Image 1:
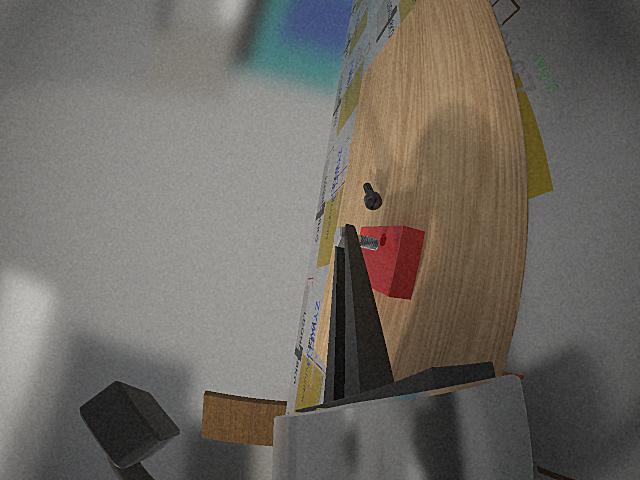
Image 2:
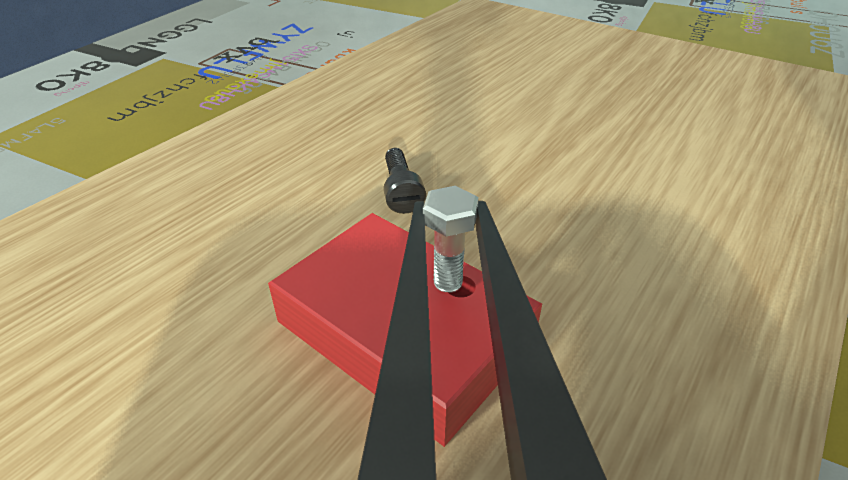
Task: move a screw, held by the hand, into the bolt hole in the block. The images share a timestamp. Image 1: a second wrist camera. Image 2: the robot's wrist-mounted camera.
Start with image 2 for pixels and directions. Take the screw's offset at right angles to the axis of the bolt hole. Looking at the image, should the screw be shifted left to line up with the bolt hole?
No
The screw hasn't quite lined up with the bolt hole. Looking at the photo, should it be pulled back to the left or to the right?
It should be pulled back to the right.
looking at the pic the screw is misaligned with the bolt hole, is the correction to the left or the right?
to the right
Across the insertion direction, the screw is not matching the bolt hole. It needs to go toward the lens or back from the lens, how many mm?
Back from the lens, 2.3 mm.
